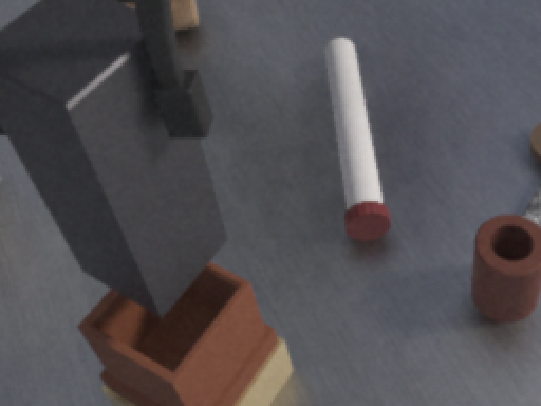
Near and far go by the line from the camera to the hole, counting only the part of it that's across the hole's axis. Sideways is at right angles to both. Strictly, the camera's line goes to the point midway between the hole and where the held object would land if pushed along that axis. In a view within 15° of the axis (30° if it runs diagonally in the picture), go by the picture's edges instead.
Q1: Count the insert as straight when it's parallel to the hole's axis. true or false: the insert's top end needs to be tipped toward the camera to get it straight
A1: false

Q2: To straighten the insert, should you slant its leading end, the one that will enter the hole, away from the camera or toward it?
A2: toward

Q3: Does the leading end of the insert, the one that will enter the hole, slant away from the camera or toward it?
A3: away

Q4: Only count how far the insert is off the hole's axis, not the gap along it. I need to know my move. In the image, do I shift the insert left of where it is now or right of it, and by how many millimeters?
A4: Left of it, 3 mm

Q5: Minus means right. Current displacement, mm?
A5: -3 mm

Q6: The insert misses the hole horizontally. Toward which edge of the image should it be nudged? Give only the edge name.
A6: left

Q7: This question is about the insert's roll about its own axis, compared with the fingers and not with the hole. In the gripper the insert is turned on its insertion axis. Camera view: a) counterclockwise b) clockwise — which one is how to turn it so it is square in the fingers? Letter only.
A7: a

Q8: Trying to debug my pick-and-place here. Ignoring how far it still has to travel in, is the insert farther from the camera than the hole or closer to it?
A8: Farther

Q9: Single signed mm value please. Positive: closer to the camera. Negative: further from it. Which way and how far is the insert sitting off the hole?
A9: -8

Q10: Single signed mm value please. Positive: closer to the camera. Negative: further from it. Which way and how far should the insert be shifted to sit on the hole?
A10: 8
